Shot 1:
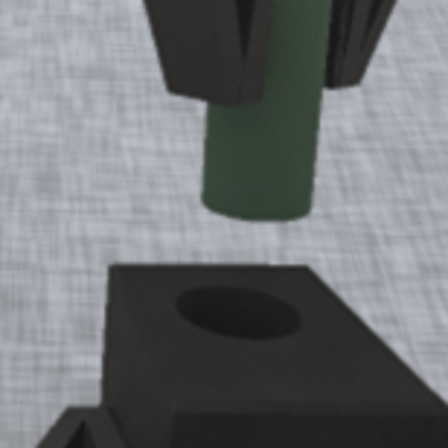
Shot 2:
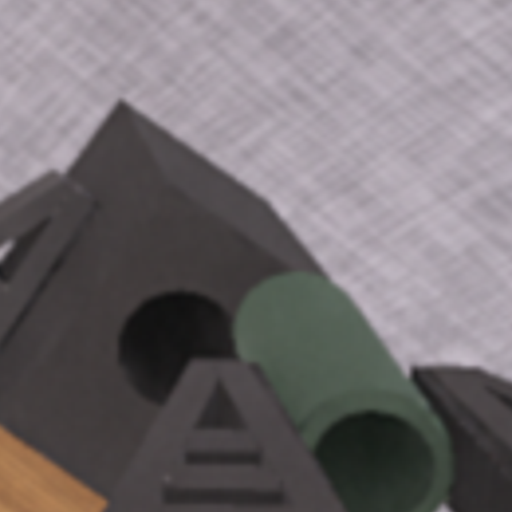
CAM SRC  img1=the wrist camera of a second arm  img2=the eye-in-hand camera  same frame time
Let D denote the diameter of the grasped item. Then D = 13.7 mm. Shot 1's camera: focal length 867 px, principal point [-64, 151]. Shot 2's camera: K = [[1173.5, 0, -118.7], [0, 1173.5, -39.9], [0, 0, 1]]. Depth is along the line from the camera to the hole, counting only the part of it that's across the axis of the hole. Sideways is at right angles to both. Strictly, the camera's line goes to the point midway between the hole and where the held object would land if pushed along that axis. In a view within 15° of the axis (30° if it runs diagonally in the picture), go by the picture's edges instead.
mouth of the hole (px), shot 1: [237, 311]
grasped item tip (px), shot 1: [255, 203]
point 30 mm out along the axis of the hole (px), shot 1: [262, 66]
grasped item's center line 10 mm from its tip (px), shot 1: [260, 130]
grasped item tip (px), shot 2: [299, 333]
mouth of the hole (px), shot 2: [180, 350]
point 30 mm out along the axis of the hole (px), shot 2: [236, 490]
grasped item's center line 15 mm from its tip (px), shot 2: [334, 398]
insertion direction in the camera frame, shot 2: [0.08, -0.10, 0.99]
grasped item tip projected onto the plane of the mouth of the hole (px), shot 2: [276, 298]
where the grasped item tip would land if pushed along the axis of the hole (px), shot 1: [248, 272]

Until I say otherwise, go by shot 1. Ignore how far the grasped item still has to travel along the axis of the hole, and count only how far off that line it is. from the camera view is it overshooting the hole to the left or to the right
to the right

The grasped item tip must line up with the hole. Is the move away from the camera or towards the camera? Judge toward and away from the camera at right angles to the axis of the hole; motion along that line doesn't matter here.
towards

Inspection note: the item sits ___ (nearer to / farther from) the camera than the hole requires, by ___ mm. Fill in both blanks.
Farther from, 13 mm

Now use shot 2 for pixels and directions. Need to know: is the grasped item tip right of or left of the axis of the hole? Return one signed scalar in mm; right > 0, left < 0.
+13

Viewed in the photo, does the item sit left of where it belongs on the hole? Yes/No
No
